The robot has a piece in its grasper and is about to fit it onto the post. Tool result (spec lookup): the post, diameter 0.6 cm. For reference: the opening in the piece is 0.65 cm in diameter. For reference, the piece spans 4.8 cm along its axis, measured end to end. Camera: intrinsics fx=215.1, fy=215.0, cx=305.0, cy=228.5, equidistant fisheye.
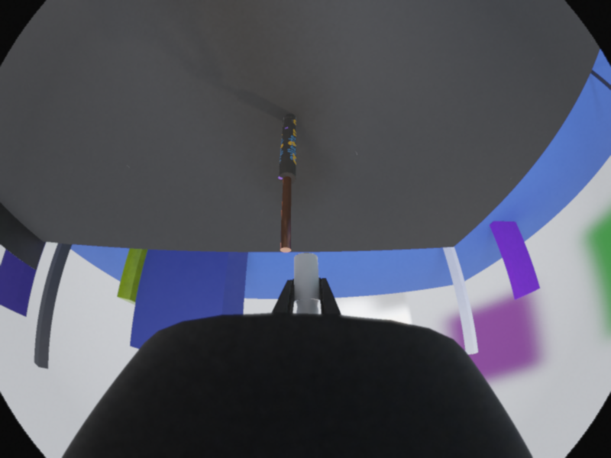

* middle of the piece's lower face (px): (305,257)
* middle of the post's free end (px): (285,250)
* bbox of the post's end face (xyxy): [280, 247, 290, 252]
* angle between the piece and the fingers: 43°
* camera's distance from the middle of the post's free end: 12.2 cm
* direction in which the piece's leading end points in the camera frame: [-0.03, -0.85, 0.52]
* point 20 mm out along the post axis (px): (285,283)
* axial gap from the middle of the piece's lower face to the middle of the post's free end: 0.006 m
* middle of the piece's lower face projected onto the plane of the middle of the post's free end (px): (305,248)
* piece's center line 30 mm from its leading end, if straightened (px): (307,312)

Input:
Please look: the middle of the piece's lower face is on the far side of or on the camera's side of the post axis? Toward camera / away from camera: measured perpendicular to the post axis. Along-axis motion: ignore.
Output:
camera's side

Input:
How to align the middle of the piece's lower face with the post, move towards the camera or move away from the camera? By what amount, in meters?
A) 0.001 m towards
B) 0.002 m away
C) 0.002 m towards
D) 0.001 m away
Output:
B

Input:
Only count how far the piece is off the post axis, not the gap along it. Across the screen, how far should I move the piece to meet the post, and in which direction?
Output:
11 mm to the left

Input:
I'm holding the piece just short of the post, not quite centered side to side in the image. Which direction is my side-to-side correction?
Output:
Leftward.
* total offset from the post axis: 0.011 m
